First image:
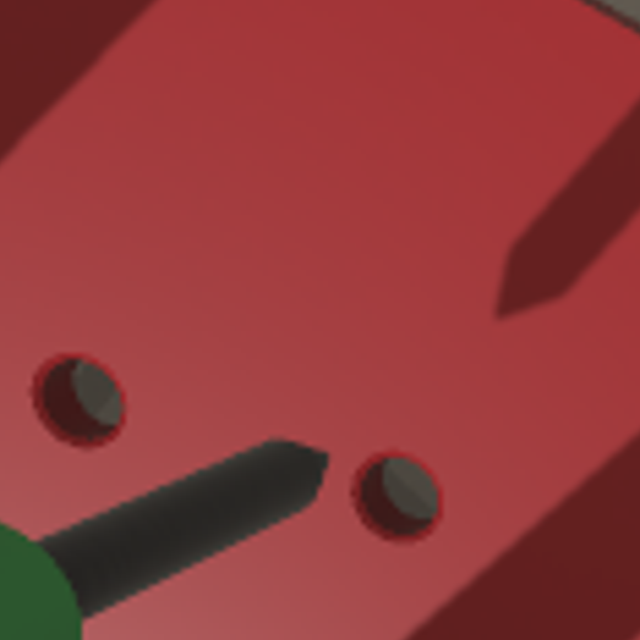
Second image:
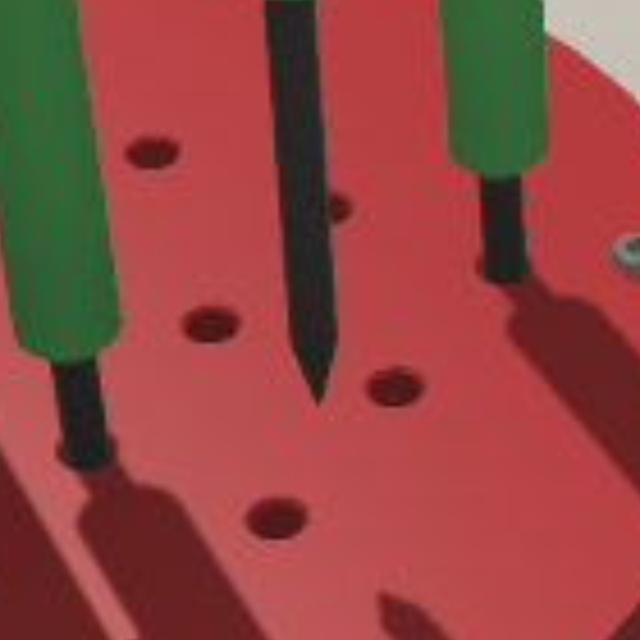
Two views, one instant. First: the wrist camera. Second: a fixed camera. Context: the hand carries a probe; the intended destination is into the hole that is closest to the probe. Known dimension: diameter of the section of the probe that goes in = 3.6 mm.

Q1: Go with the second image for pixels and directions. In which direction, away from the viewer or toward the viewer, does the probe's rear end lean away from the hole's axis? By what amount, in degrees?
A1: 6 deg away
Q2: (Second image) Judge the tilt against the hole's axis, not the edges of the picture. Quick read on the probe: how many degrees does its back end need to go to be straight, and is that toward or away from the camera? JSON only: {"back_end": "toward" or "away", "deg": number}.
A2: {"back_end": "toward", "deg": 6}
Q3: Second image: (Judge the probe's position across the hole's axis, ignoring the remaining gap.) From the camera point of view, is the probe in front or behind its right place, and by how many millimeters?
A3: In front, 1.1 mm
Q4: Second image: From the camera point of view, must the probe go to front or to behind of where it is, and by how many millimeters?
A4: To behind, 1.1 mm
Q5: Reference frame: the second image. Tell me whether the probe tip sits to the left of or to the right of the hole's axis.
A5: Right
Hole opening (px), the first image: [397, 497]
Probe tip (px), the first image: [325, 456]
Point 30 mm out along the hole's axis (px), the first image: [236, 613]
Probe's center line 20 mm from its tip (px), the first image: [155, 536]
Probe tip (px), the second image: [318, 401]
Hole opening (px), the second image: [277, 517]
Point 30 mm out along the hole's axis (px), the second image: [240, 198]
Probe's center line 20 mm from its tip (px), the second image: [300, 163]
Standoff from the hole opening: 11.9 mm
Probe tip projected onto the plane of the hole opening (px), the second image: [330, 522]
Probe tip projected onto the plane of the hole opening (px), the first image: [383, 421]
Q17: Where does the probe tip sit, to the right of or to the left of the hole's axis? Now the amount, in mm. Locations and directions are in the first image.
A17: 0.2 mm left
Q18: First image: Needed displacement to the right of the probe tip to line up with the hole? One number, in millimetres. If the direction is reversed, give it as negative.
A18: 0.2
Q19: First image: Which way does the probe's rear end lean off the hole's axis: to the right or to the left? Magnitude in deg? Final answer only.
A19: 6 deg left
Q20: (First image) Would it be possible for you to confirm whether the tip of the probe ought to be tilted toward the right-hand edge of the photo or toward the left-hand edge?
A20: It ought to be tilted toward the left-hand edge.
